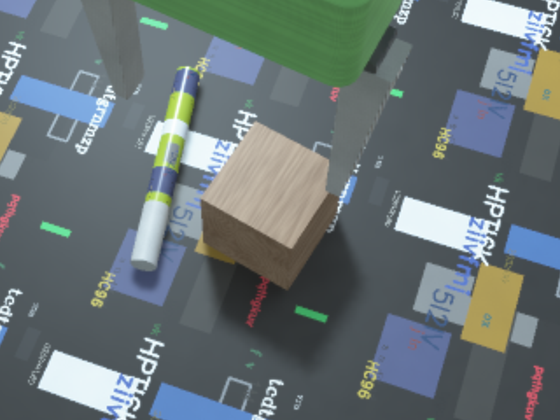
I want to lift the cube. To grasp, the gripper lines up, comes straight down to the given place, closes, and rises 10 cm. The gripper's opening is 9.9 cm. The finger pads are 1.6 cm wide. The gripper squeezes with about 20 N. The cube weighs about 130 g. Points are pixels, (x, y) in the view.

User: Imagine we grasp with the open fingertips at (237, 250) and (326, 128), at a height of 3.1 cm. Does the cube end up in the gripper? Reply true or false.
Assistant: true
